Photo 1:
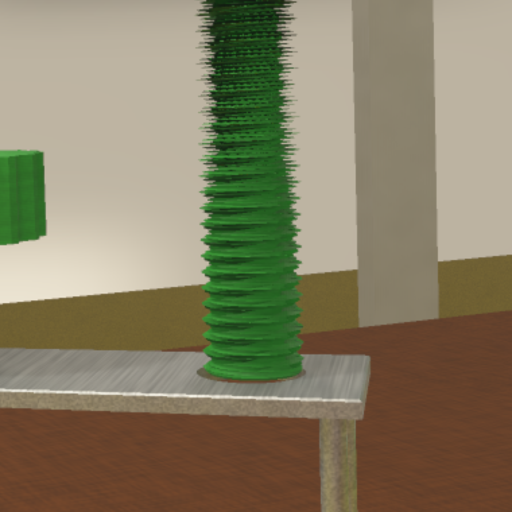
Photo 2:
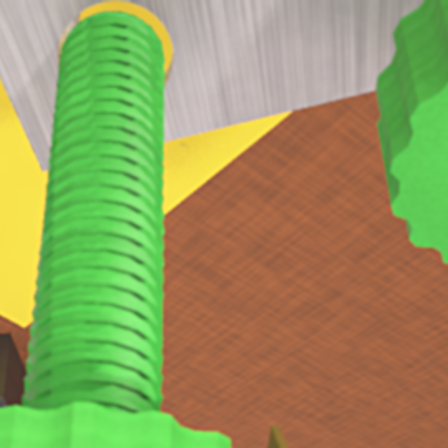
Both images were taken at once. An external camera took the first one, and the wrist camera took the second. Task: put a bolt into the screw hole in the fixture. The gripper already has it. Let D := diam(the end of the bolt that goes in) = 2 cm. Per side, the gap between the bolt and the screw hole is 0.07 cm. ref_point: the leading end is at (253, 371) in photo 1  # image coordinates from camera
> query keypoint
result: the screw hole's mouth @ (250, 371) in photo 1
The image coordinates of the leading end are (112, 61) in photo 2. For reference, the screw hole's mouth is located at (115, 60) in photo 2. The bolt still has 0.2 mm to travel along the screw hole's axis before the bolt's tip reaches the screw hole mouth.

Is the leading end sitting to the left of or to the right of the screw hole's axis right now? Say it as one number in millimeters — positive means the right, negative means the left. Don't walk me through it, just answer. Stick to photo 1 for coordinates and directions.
1
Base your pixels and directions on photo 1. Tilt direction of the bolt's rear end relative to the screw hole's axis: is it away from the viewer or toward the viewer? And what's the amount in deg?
0°
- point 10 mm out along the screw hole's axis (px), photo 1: (249, 322)
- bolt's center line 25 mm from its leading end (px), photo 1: (250, 246)
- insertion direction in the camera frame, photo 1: [0.04, 1.00, 0.07]
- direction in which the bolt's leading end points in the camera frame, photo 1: [0.04, 1.00, 0.07]
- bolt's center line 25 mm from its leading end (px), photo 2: (106, 156)
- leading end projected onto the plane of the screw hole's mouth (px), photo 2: (112, 60)
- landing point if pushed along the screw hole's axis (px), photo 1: (253, 372)
